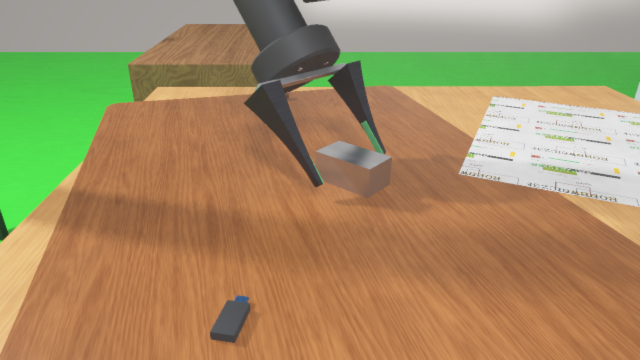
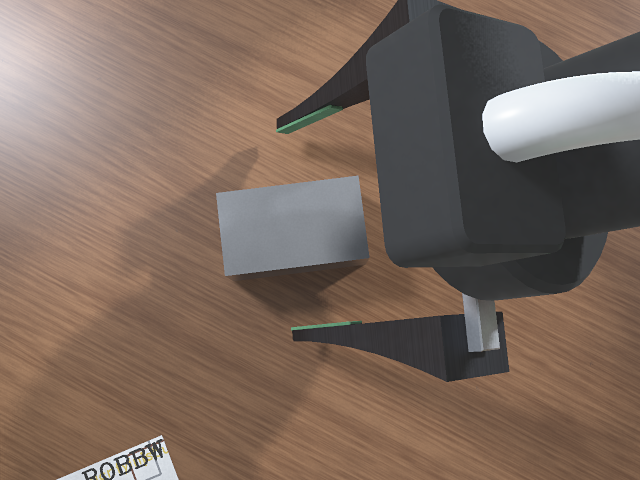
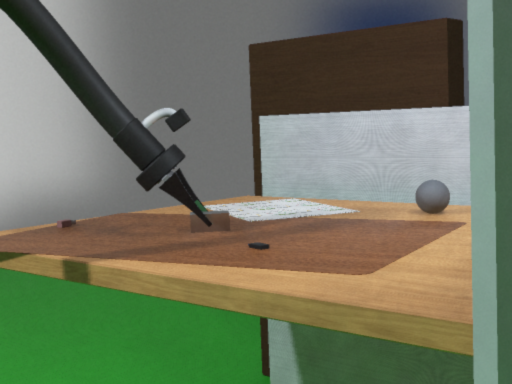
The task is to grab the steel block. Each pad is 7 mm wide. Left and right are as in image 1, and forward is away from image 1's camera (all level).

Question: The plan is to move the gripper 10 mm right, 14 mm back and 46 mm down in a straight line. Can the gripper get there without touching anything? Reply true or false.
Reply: false
